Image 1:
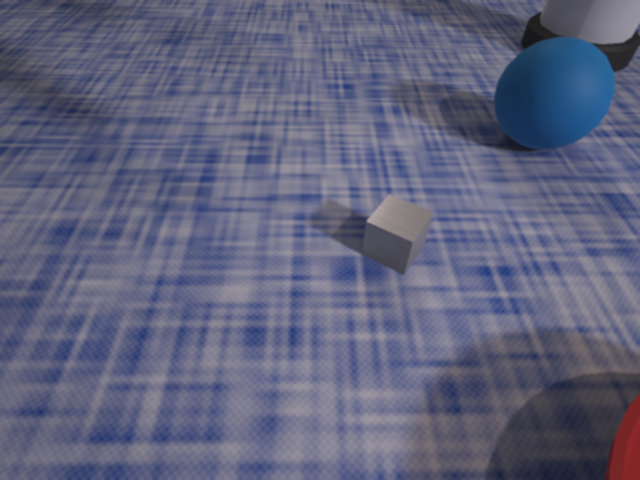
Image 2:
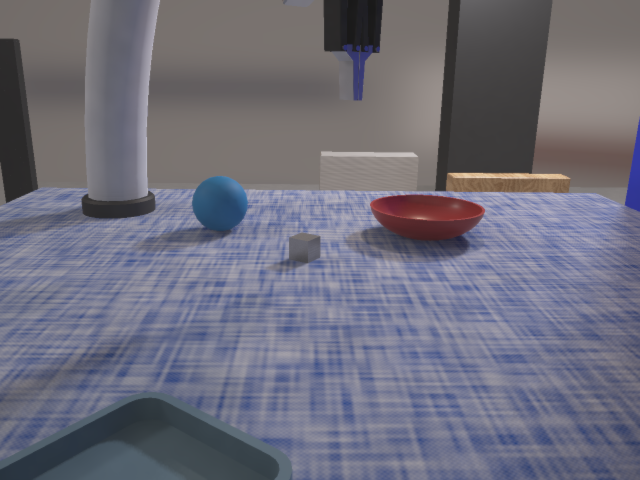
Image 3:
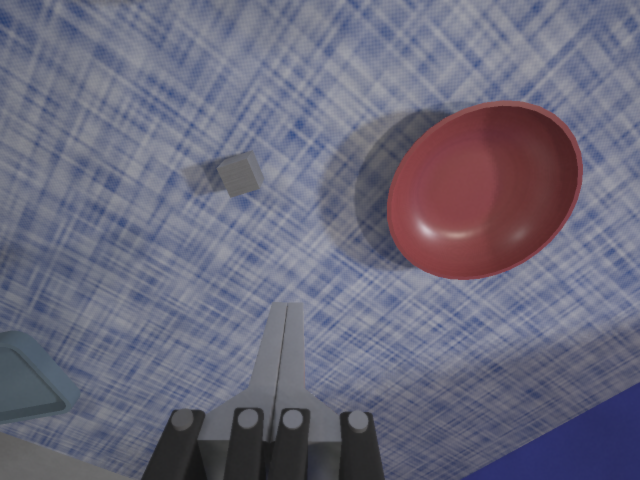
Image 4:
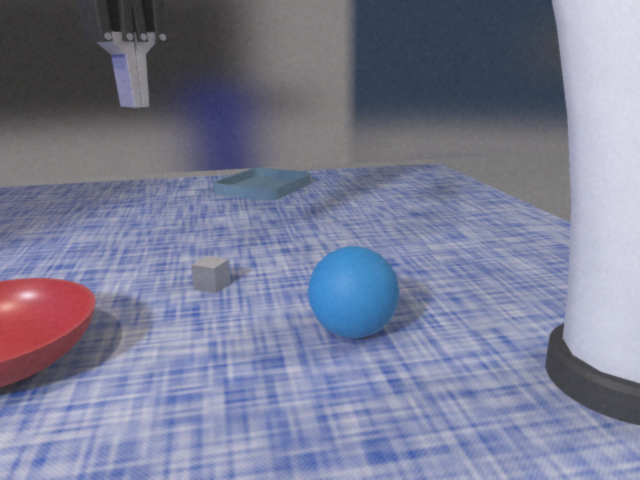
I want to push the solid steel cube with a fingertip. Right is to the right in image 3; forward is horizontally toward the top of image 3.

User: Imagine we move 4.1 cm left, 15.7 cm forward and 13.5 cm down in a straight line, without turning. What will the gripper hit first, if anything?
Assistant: The ball
